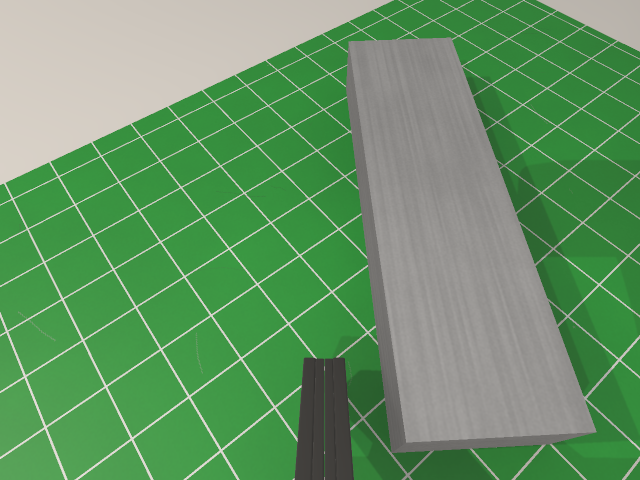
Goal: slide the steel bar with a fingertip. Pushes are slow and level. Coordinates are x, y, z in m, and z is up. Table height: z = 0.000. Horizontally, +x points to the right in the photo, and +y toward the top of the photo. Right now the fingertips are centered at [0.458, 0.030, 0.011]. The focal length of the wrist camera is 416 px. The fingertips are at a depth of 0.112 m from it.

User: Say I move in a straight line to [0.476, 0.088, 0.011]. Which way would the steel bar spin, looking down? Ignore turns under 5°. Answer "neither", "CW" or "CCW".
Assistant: neither

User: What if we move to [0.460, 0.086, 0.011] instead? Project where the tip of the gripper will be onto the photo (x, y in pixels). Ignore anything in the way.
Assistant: [329, 211]
